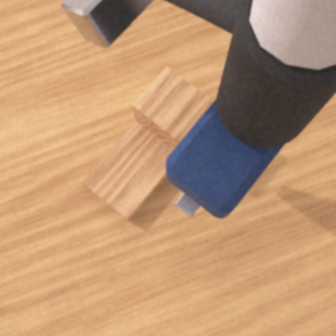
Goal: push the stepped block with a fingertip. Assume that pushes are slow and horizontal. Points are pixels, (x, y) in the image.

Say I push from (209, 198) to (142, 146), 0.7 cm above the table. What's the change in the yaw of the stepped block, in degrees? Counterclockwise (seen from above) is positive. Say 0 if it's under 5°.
-34
